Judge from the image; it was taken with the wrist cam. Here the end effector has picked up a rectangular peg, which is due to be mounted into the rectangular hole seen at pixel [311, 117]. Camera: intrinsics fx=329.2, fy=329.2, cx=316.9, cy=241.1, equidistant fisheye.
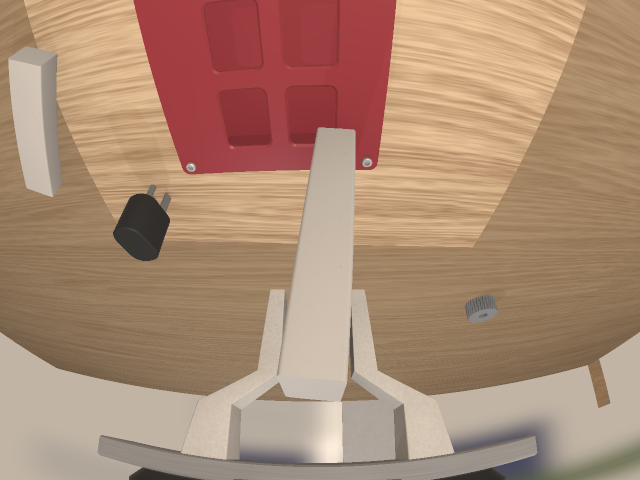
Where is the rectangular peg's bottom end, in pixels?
[335, 152]
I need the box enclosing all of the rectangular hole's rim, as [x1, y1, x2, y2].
[286, 87, 335, 145]
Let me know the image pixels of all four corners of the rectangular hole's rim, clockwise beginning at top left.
[286, 88], [335, 87], [334, 144], [290, 145]
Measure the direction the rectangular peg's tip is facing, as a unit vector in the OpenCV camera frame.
[0.09, -0.78, 0.62]
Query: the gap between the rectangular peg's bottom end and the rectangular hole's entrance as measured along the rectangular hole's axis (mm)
2.0 mm
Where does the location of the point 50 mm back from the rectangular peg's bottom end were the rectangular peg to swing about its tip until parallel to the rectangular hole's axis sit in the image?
[340, 233]
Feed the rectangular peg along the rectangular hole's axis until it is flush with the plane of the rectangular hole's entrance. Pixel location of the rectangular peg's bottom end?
[335, 149]
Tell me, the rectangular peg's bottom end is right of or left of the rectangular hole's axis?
Right
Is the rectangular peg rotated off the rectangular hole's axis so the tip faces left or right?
Right
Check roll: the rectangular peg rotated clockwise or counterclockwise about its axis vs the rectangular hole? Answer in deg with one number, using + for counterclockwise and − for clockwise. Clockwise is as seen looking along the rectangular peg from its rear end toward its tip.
-0.6
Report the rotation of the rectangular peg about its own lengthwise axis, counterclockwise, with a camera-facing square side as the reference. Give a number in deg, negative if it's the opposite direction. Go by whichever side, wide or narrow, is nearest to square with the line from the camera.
2.1
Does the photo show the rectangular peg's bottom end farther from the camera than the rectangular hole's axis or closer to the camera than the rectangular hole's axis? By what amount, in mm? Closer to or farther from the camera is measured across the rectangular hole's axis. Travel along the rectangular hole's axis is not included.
Farther, 18.4 mm
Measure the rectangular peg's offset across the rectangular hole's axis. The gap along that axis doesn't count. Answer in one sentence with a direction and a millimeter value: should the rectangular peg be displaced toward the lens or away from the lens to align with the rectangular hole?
It should be displaced 18.4 mm toward the lens.
